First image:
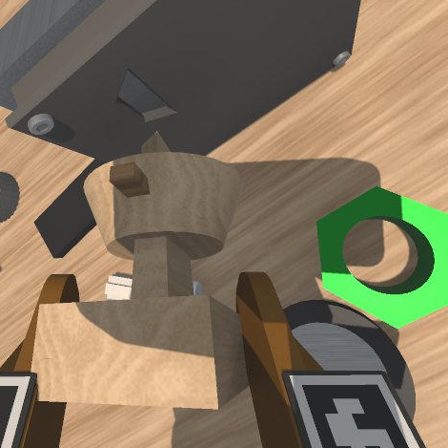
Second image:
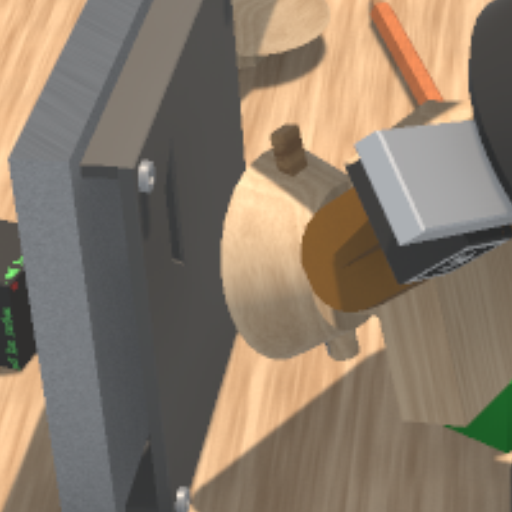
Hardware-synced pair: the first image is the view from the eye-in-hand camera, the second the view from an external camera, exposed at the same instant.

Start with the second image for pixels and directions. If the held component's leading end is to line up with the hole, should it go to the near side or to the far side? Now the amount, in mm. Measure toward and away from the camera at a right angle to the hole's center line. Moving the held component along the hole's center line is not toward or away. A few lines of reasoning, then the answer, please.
The second image: tip at [240, 249], hole at [173, 212]
The first image: tip at [162, 156], hole at [143, 103]
Let g be the gap along the axis, d the offset away from the second image's camera, and s the offset downward in the second image
s ≈ 7.1 mm
In the second image it looks 14.3 mm out along the axis: 0.98 g + 0.22 d = 14.3
In the first image it looks -3.3 mm across the axis (right is positive): 0.92 d - 0.4 s = -3.3
Solving: g = 14.7 mm, d = -0.5 mm
=> far side, 0.5 mm
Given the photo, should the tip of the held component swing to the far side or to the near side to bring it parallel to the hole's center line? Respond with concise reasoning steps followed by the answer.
If it were straight, the held component would be seen about 79° from end-on
It's seen about 53° from end-on
Its back end leans 79 - 53 = 26° to the near side, so its tip points to the far side
=> near side
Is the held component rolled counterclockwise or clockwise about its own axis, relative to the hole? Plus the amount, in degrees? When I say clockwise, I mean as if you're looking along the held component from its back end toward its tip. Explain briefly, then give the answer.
Across its tip, its midline runs from [227, 195] to [253, 302]
Matched to the hole, that would run from [222, 200] to [258, 298]
So it's rolled about 9° clockwise
=> clockwise, 9 degrees
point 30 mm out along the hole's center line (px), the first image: [194, 188]
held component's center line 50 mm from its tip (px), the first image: [167, 346]
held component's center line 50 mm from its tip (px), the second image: [443, 260]
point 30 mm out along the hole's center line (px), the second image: [314, 218]
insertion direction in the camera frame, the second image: [-1.00, -0.04, 0.09]
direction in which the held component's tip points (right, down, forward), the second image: [-0.86, -0.02, 0.52]
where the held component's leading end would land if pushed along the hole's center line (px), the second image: [171, 246]
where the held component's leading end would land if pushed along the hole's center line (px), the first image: [140, 118]
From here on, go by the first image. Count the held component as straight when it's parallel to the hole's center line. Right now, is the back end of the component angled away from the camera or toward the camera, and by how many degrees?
Toward the camera, 10 degrees
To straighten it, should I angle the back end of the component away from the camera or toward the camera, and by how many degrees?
Away from the camera, 10 degrees
